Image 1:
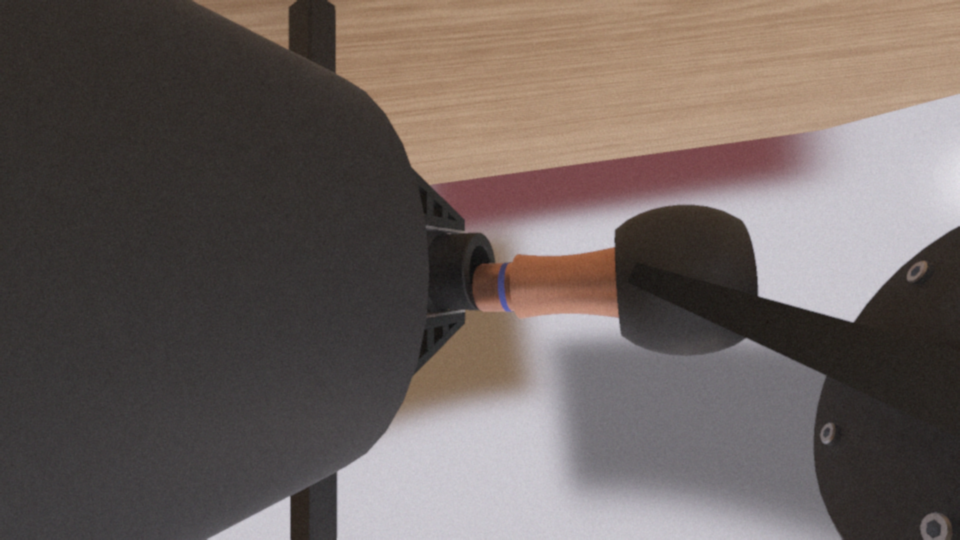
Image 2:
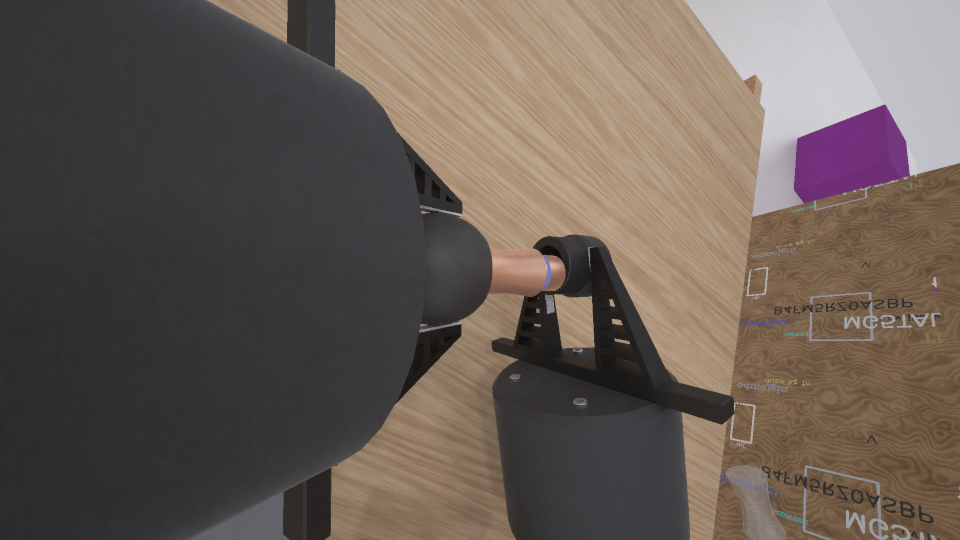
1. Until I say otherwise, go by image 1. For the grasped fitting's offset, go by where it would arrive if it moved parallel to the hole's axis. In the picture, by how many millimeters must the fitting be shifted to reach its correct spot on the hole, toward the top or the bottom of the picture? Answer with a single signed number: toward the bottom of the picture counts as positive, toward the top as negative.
-4.6 mm
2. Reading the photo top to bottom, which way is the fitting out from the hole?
Toward the bottom
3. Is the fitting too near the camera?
Yes
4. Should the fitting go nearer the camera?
No
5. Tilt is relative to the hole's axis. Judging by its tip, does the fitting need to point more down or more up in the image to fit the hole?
up
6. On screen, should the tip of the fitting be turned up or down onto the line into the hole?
up
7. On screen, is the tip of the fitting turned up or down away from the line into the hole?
down
